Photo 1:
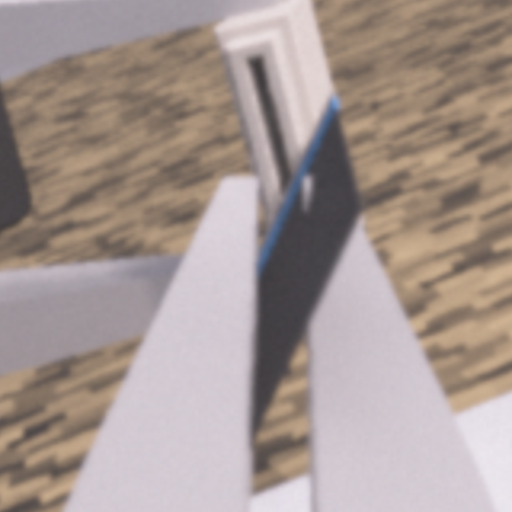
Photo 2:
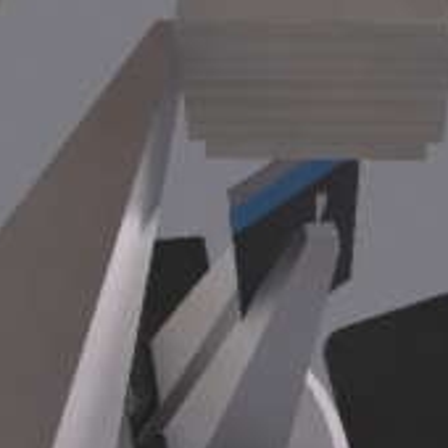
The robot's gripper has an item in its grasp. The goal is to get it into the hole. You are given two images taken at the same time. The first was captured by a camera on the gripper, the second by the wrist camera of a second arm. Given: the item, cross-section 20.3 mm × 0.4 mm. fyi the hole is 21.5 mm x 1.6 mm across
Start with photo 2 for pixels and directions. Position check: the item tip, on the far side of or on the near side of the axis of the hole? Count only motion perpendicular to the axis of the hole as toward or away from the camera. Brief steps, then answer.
Photo 2: leading end at (297, 147), hole at (315, 144)
Photo 1: leading end at (290, 183), hole at (280, 161)
Let g be the gap along the axis, d the offset away from photo 2's camera, and s the offset to the right in photo 2
s ≈ -2.1 mm
In photo 2 it looks 0.4 mm out along the axis: 0.63 g - 0.77 d - 0.01 s = 0.4
In photo 1 it looks 1.9 mm across the axis (right is positive): 0.77 d - 0.64 s = 1.9
Solving: g = 1.5 mm, d = 0.7 mm
=> far side

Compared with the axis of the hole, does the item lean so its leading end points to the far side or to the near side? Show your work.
Leading end at (297, 147)
10 mm back along its center line: (298, 189)
If it were straight, that would be at (298, 197)
The difference has a component of 7.5 px to the far side
At about 6.48 px/mm, that's 7.5 / 6.48 = 1.2 mm
Its tail end leans asin(1.2 / 10) = 7° that way, so its leading end points to the near side
=> near side

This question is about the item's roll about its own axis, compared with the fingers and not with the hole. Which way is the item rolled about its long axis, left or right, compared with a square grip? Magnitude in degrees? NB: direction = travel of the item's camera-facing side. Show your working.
Across its leading end, its midline runs from (230, 190) to (361, 106)
Square in the fingers, that would run from (217, 163) to (376, 131)
So it's rolled about 24° right
=> 24° right

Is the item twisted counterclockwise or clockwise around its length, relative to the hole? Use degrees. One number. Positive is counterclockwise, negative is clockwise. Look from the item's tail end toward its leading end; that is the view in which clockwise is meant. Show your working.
Across its leading end, its midline runs from (230, 190) to (361, 106)
Matched to the hole, that would run from (216, 146) to (379, 148)
So it's rolled about 38° clockwise
=> -38

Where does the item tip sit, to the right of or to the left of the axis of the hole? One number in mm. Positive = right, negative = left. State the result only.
-2.1

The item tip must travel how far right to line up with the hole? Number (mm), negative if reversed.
2.1
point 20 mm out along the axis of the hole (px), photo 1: (253, 214)
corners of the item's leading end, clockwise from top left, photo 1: (329, 94), (332, 96), (253, 269), (249, 268)
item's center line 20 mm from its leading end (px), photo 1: (292, 236)
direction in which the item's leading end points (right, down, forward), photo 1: [0.04, -0.25, 0.97]
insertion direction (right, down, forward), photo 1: [0.16, -0.27, 0.95]
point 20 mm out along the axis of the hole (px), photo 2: (314, 241)
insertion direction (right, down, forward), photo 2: [-0.01, -0.71, -0.70]
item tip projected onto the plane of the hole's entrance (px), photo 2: (297, 138)
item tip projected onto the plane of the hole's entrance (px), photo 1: (292, 180)

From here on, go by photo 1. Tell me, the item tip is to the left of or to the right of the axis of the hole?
right
